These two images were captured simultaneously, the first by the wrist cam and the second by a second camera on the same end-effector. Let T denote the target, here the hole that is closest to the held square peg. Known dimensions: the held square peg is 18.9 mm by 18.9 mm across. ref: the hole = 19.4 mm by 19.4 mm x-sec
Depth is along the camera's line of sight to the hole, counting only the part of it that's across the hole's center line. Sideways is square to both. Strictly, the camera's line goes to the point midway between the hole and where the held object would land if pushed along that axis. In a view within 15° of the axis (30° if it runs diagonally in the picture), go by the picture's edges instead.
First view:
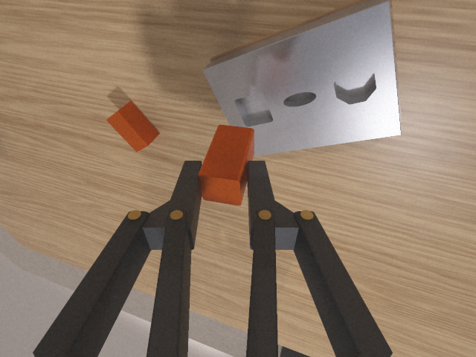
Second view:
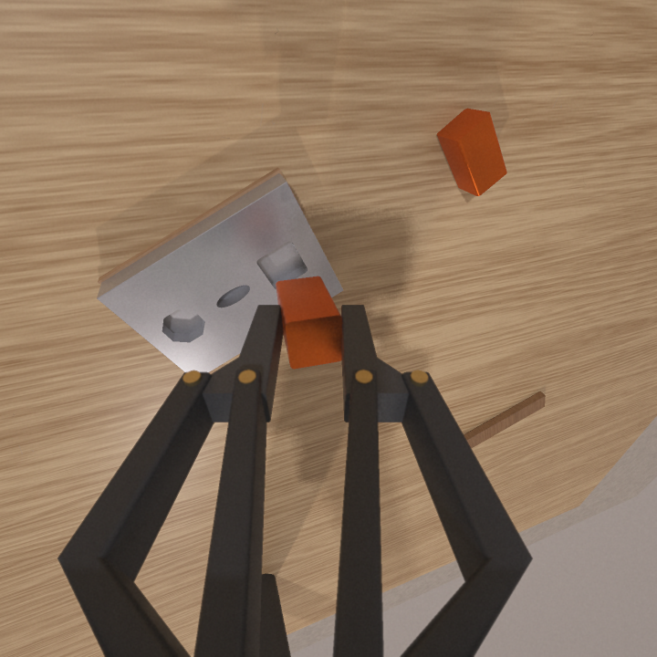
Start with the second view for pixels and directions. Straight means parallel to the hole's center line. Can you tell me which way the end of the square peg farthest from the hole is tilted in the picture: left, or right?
Left
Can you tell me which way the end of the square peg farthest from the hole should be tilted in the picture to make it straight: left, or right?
Right
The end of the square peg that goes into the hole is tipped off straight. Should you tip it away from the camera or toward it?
toward
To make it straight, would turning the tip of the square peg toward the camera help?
Yes
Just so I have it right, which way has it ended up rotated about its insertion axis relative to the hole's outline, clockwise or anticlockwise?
Clockwise
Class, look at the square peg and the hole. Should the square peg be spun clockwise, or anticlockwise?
anticlockwise
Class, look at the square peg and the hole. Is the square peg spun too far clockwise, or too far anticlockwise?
clockwise
